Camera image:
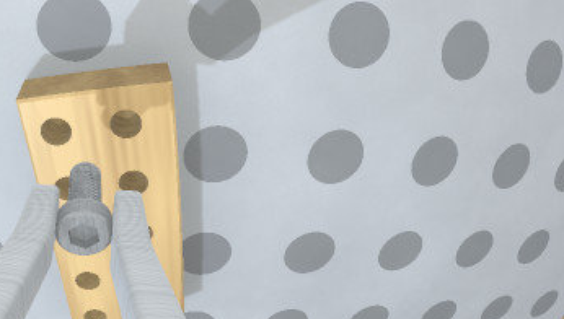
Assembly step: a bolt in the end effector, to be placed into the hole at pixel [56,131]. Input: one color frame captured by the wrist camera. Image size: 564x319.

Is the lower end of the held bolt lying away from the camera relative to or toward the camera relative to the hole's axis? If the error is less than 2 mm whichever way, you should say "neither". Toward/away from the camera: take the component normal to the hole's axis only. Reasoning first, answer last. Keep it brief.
Tip at (85, 174), hole at (56, 131)
Gap along the axis ≈ 19.4 mm
Pushed straight in, it lands at (88, 144)
Its miss has a component of 6.4 px away from the camera
Scale that way ≈ 2.53 px/mm
Offset = 6.4 / 2.53 = 2.5 mm
Final answer: away
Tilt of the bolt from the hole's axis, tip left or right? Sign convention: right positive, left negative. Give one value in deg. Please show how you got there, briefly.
Tip at (85, 174)
20 mm back along its center line: (84, 213)
If it were straight, that would be at (80, 213)
The difference has a component of 3.7 px right
At about 3.58 px/mm, that's 3.7 / 3.58 = 1.0 mm
Its tail end leans asin(1.0 / 20) = 3° that way, so its tip points left
Final answer: -3
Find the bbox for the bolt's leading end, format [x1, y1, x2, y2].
[70, 161, 100, 187]
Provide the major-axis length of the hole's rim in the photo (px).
32 px
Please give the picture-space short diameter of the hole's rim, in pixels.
27 px
